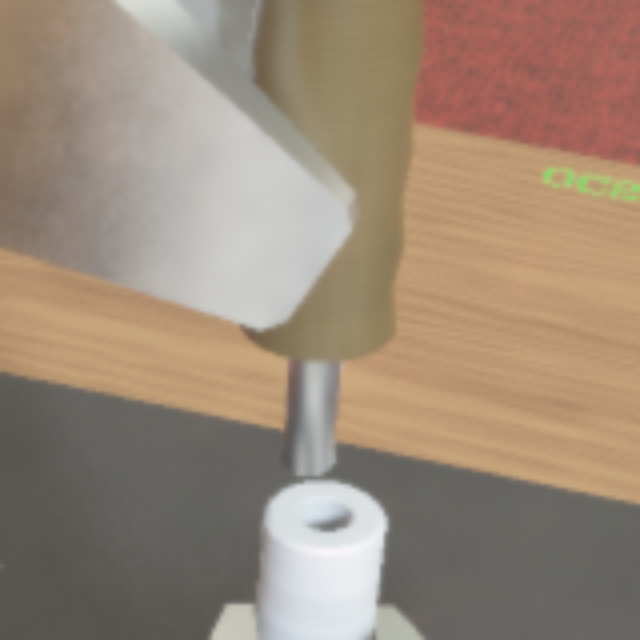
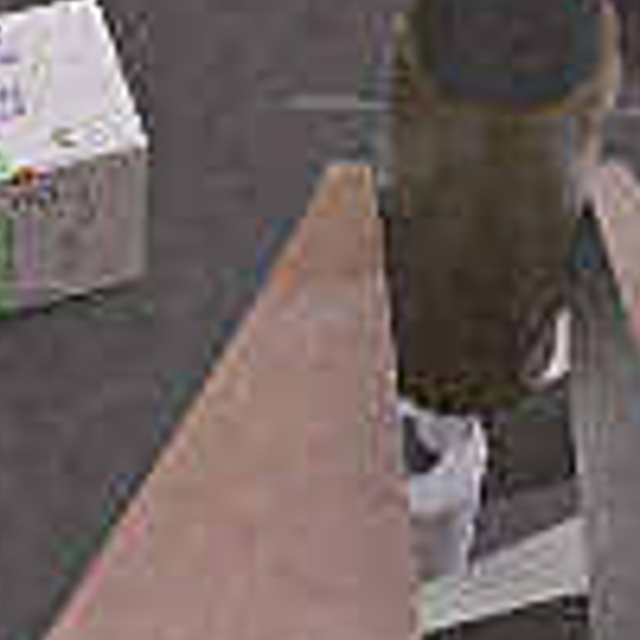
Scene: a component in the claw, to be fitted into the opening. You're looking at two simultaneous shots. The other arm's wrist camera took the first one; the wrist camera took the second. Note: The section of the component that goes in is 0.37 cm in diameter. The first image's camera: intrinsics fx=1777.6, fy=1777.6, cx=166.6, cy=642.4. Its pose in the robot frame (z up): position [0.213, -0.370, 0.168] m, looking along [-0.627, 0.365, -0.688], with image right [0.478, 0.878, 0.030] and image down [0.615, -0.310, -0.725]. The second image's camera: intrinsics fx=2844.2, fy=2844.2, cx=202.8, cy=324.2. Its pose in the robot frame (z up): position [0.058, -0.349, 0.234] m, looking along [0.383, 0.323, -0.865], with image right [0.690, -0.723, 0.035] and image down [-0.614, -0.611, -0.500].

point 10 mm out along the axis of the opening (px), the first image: (335, 402)
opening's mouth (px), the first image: (325, 513)
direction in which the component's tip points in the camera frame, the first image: [-0.01, 0.76, 0.65]
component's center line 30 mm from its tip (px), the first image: (335, 66)
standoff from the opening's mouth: 0.0056 m
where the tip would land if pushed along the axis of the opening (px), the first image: (302, 523)
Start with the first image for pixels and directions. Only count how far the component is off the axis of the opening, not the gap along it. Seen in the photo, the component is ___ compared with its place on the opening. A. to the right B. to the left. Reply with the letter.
B
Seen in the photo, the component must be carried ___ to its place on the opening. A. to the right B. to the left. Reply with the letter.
A
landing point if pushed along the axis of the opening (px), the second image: (438, 464)
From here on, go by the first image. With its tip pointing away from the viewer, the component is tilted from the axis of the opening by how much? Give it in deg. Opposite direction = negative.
0
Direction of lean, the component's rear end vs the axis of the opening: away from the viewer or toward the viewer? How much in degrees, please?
0°
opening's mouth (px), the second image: (408, 445)
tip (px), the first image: (308, 462)
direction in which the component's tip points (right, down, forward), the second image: [0.00, 0.47, 0.88]
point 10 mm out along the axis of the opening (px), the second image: (416, 369)
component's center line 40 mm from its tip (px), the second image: (506, 44)
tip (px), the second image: (444, 423)
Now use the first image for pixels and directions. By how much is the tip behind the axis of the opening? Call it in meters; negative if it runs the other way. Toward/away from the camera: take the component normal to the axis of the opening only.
-0.0015
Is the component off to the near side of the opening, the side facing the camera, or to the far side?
near
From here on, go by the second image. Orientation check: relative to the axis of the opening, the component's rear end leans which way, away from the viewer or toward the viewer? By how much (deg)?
toward, 1°
